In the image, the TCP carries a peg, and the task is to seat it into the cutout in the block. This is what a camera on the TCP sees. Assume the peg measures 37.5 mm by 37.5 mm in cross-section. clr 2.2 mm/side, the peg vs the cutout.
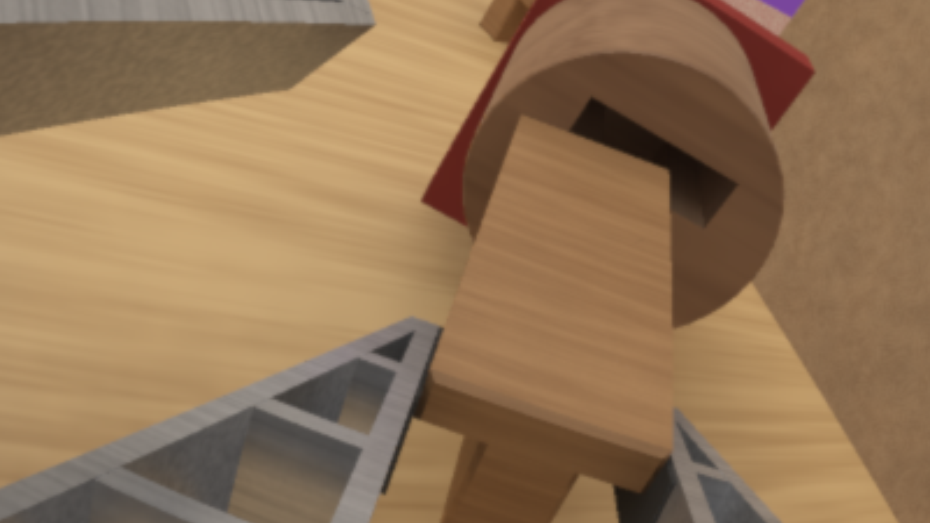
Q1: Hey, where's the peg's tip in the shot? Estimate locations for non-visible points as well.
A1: (568, 204)

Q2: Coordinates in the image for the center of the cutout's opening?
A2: (620, 206)

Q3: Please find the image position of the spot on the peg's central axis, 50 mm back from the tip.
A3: (545, 324)

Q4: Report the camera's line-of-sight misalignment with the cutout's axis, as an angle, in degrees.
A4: 29 degrees

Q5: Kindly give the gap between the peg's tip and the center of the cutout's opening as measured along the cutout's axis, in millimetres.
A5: 0 mm

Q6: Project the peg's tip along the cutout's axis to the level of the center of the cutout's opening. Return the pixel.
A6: (568, 204)

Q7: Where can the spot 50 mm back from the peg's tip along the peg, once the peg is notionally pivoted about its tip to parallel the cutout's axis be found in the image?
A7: (545, 324)

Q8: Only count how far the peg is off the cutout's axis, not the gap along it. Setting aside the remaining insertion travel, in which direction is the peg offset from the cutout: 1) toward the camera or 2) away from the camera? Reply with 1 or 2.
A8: 2

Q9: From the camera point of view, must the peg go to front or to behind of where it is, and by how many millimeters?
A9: To front, 1 mm

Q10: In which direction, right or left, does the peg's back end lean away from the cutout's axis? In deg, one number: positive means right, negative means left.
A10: 0

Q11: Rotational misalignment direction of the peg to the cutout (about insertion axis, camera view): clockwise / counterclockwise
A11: counterclockwise
